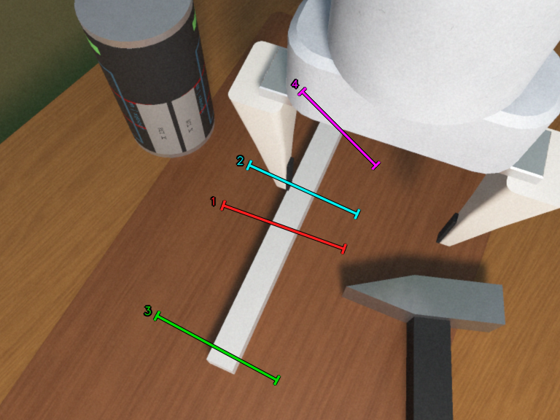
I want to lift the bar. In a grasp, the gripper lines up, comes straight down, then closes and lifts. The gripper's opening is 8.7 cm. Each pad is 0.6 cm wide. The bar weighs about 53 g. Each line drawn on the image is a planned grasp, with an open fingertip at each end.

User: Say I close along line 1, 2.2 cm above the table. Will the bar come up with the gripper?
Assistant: No.
